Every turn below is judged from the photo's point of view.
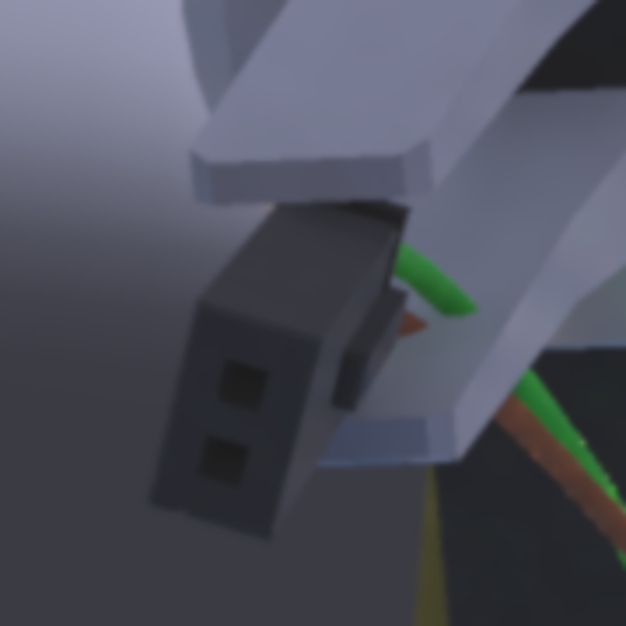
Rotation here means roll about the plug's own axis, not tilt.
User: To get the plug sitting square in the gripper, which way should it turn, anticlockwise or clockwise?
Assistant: Anticlockwise
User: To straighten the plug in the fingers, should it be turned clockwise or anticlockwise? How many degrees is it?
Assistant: Anticlockwise, 20°
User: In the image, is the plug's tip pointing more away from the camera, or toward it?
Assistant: Toward
